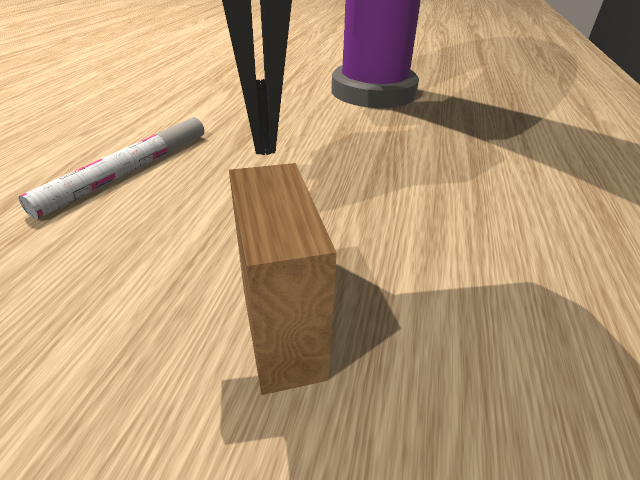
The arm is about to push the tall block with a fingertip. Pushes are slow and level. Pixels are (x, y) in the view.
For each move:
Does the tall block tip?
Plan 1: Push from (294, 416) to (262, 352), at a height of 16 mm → No
